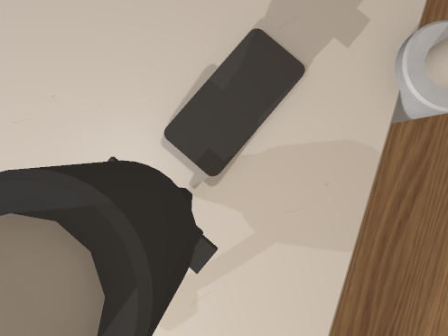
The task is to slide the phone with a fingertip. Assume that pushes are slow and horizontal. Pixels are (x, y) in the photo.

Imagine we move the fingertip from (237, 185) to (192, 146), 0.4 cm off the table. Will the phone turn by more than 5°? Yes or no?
Yes
